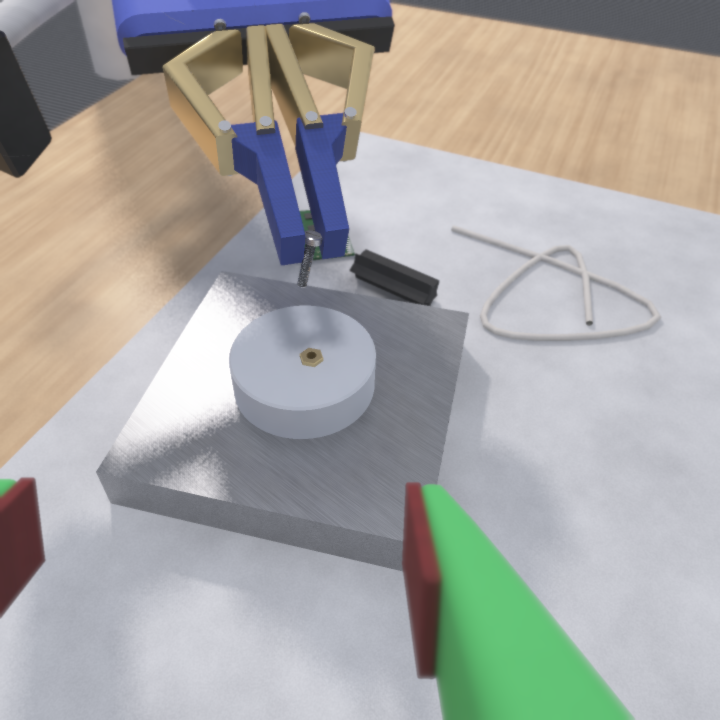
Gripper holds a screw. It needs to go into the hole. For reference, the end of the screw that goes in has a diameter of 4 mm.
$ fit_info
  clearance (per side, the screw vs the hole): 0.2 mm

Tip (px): (301, 285)
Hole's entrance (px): (311, 355)
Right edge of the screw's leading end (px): (306, 286)
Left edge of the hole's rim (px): (306, 355)
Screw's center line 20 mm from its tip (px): (312, 238)
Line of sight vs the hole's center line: 45°
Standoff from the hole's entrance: 37.8 mm
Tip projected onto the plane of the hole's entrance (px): (305, 354)
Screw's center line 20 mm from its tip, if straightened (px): (299, 242)
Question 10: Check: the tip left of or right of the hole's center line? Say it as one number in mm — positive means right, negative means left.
-2.3
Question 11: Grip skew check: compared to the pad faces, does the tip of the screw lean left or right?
Left
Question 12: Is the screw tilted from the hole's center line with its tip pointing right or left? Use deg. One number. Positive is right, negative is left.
-14
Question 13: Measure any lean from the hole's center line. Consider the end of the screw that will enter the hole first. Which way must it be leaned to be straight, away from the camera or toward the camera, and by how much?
Away from the camera, 10°
